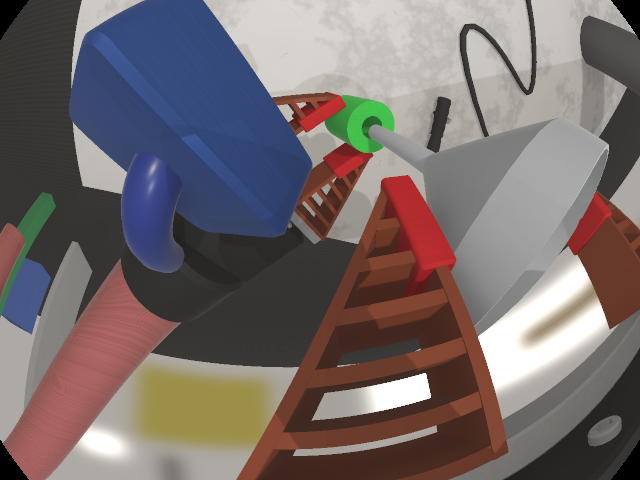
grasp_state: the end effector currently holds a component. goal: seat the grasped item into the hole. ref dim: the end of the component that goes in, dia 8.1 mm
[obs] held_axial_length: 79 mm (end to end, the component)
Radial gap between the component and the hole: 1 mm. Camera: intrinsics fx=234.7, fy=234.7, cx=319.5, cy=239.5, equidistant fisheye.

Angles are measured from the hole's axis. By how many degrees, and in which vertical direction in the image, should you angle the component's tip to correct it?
2° down
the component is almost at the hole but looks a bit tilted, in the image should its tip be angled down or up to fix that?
its tip should be angled down.
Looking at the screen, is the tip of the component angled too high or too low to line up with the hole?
Too high
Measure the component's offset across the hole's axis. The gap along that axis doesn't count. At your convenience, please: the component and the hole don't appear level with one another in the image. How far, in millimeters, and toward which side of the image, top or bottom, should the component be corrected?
Toward the top, 1.2 mm
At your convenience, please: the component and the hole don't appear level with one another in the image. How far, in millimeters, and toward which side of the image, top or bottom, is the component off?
Toward the bottom, 1.2 mm
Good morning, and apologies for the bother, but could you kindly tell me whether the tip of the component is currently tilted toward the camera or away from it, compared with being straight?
Toward
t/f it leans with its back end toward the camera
false
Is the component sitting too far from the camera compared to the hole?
Yes
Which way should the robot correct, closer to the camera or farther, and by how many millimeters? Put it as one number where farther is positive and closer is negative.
-1.1 mm
